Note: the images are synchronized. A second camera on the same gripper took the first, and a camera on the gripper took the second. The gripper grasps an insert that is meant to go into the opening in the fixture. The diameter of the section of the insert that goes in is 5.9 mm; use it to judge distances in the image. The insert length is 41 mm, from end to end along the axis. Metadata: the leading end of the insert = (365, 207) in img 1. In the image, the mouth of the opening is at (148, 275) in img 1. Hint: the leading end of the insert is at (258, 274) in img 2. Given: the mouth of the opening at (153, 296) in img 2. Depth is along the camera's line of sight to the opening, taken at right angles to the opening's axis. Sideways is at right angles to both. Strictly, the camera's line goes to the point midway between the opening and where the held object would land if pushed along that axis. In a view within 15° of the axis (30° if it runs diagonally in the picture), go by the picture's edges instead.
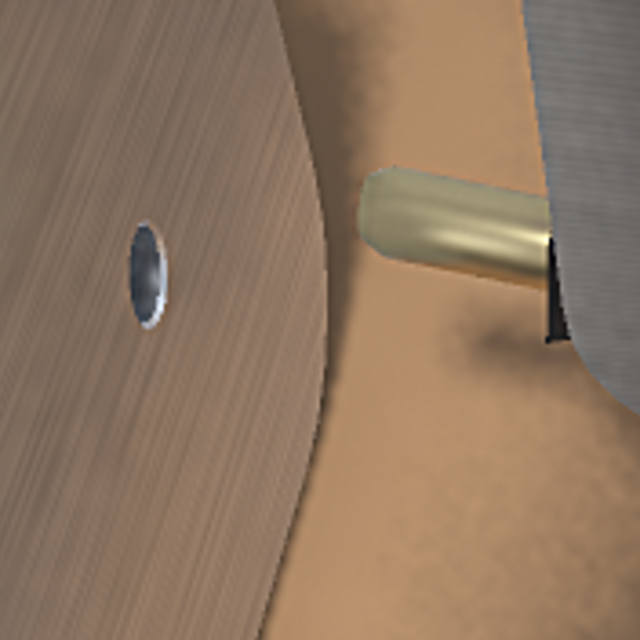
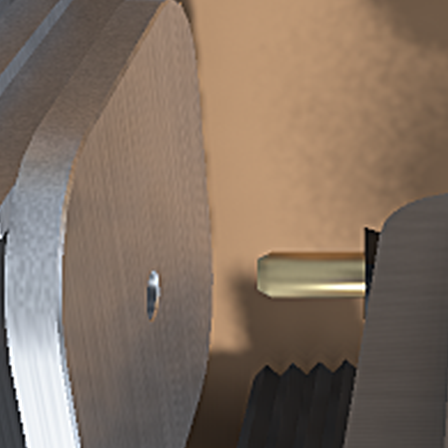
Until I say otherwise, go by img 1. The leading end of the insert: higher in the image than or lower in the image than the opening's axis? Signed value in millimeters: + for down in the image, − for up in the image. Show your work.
Tip at (365, 207), opening at (148, 275)
Gap along the axis ≈ 14.5 mm
Pushed straight in, it lands at (160, 182)
Its miss has a component of 94.0 px up in the image
Scale that way ≈ 15.82 px/mm
Offset = 94.0 / 15.82 = 5.9 mm
=> -5.9
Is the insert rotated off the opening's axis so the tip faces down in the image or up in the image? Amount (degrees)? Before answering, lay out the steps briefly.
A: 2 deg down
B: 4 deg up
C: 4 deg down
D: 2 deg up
Tip at (365, 207)
10 mm back along its center line: (509, 236)
If it were straight, that would be at (509, 224)
The difference has a component of 11.9 px down in the image
At about 15.99 px/mm, that's 11.9 / 15.99 = 0.7 mm
Its tail end leans asin(0.7 / 10) = 4° that way, so its tip points up in the image
=> B
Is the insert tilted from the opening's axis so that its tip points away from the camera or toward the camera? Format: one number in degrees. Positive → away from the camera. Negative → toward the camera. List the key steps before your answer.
Tip at (365, 207)
10 mm back along its center line: (509, 236)
If it were straight, that would be at (509, 224)
The difference has a component of 1.9 px away from the camera
At about 3.17 px/mm, that's 1.9 / 3.17 = 0.6 mm
Its tail end leans asin(0.6 / 10) = 3° that way, so its tip points toward the camera
=> -3
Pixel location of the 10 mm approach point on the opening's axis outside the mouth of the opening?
(289, 292)
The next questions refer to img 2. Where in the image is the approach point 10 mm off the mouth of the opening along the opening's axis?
(229, 299)
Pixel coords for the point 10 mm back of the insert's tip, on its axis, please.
(337, 274)
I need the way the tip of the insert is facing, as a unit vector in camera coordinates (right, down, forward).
[-0.99, 0.00, -0.11]
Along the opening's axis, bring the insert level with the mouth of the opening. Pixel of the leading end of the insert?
(144, 270)
